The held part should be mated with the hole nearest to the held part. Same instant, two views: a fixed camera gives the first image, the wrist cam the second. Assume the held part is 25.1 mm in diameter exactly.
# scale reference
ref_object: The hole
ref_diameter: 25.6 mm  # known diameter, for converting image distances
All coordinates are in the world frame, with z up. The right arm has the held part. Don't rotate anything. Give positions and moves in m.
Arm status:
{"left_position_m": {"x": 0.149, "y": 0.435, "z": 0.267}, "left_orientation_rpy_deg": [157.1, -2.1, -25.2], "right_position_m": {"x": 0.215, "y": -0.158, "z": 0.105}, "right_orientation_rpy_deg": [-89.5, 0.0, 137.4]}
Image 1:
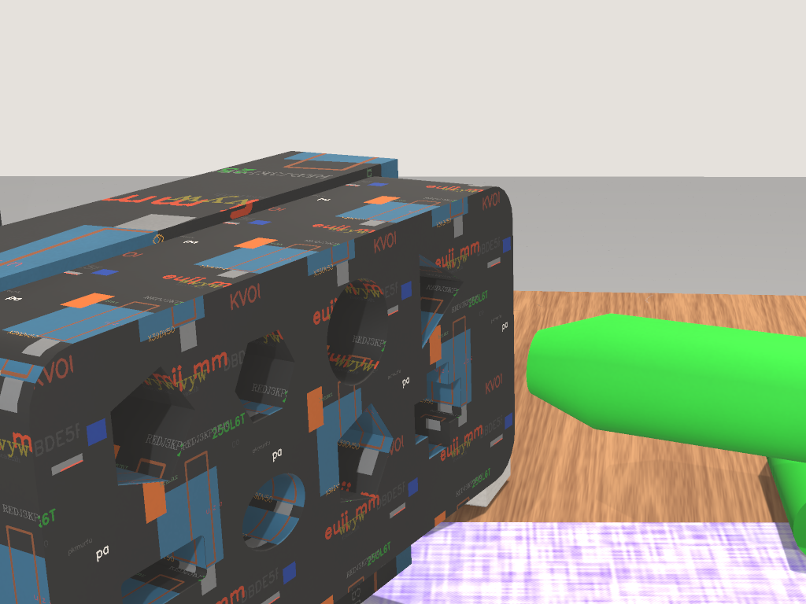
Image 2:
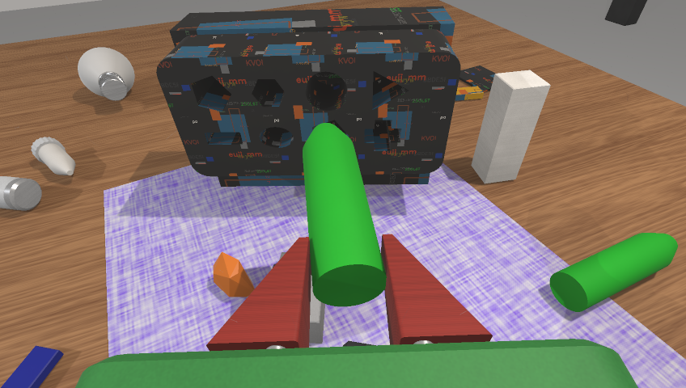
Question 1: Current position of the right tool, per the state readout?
{"x": 0.215, "y": -0.158, "z": 0.105}
